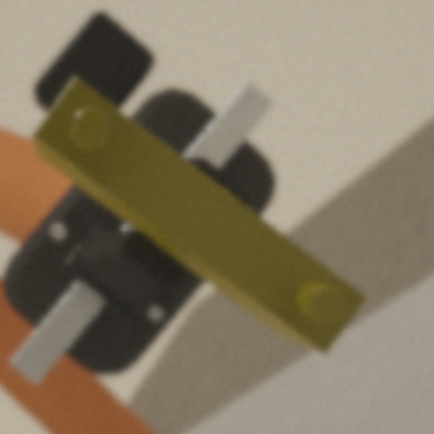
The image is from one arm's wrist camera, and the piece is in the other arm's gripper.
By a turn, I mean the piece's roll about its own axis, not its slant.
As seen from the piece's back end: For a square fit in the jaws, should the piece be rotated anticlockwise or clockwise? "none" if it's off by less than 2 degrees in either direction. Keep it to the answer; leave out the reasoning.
Anticlockwise
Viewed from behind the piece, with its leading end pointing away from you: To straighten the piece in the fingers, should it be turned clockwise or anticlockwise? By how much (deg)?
Anticlockwise, 3.8 degrees
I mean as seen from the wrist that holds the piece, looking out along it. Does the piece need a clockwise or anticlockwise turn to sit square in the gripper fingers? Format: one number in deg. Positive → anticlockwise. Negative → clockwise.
3.8
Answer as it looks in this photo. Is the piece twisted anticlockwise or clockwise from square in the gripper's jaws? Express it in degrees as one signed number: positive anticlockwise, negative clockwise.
3.8
